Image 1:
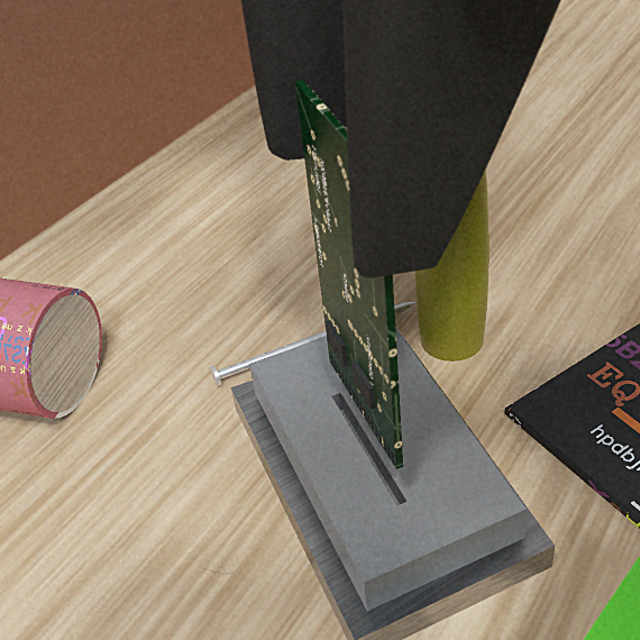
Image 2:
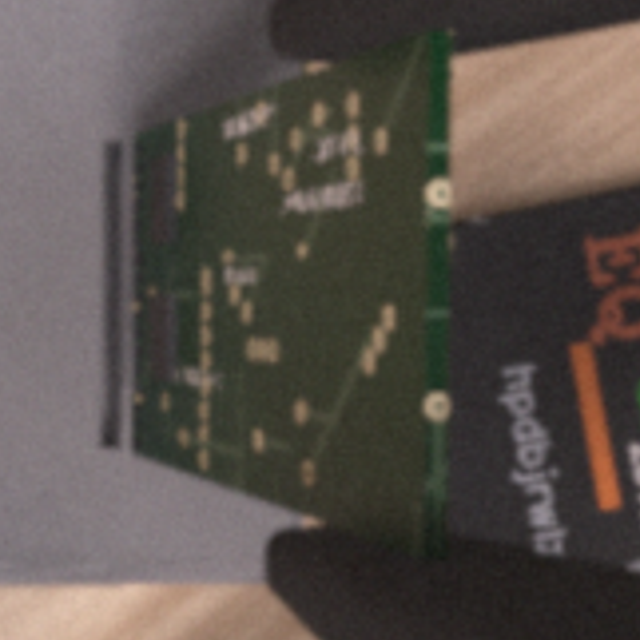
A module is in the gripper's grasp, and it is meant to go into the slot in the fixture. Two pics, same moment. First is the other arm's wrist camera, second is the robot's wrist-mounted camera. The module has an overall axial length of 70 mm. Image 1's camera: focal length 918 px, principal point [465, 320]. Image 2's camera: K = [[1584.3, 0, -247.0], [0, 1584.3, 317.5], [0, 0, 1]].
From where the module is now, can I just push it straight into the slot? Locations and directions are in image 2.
Yes. It's lined up and straight, so slide it straight in.
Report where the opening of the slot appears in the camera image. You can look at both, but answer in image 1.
[367, 444]
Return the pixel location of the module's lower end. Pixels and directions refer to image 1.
[364, 412]
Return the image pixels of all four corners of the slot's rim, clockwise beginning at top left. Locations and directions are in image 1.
[331, 395], [340, 392], [406, 500], [397, 504]
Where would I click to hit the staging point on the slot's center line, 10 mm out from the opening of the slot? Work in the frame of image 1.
[364, 414]
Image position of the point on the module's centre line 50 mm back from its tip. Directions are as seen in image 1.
[346, 222]
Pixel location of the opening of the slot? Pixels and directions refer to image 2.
[112, 294]
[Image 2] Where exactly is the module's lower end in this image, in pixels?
[139, 294]
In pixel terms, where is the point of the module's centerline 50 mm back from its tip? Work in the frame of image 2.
[320, 294]
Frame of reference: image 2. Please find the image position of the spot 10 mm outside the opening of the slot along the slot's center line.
[136, 294]
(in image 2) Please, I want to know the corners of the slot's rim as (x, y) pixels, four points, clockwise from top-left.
[104, 140], [123, 140], [120, 447], [102, 447]
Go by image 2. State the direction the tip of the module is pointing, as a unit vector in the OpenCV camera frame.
[-0.04, -0.02, 1.00]
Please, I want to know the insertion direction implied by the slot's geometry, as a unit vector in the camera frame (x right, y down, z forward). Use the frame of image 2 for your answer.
[-0.04, -0.02, 1.00]
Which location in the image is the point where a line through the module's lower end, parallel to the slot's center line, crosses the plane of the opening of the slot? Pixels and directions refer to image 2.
[113, 294]
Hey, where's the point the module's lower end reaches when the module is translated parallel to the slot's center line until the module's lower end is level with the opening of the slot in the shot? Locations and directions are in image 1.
[367, 444]
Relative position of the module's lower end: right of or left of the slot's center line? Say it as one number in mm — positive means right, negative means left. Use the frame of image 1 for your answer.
0
